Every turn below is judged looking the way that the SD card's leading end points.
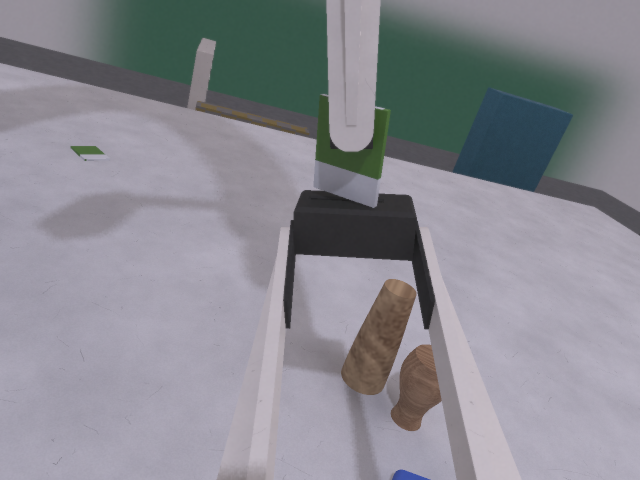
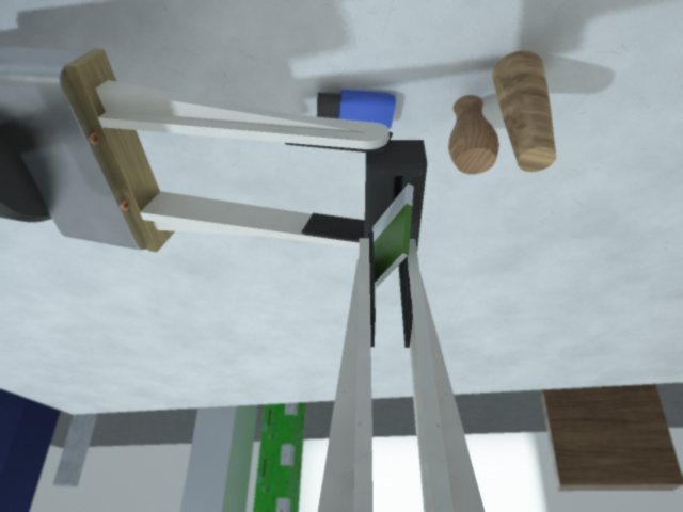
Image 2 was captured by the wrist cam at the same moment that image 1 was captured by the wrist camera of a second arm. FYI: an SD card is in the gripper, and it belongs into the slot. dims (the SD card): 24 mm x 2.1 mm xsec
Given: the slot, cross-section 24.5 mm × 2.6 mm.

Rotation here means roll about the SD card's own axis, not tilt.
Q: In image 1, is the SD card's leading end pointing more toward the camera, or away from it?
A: Away

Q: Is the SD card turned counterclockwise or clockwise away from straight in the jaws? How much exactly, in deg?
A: Clockwise, 28°
